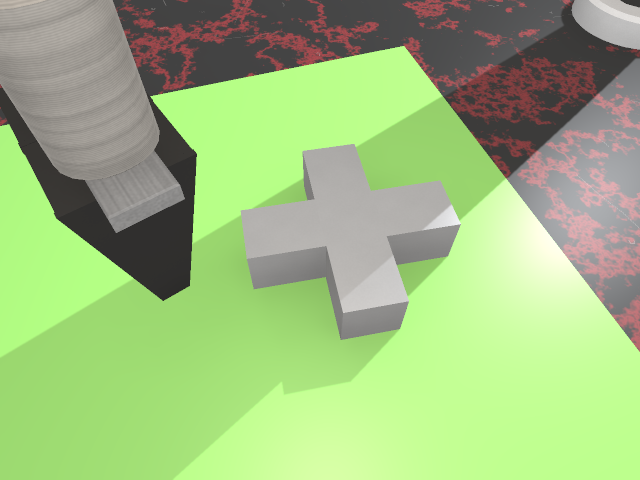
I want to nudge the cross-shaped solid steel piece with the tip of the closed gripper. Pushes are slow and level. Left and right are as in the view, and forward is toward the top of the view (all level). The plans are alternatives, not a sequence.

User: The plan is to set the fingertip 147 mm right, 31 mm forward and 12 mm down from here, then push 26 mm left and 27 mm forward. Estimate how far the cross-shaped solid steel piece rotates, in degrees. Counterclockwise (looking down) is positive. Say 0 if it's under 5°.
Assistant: 20

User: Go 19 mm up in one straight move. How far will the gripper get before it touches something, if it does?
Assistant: All the way

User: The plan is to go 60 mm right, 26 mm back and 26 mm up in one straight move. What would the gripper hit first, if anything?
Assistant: Nothing

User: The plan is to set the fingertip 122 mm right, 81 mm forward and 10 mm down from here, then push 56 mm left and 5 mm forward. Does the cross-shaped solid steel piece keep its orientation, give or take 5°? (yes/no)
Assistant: no

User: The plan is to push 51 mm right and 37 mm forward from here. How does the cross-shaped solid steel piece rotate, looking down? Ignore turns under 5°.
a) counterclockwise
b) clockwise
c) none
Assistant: b

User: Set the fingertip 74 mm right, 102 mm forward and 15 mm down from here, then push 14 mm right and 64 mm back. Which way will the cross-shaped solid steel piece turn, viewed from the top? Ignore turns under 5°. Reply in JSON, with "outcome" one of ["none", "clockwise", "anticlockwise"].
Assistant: {"outcome": "clockwise"}
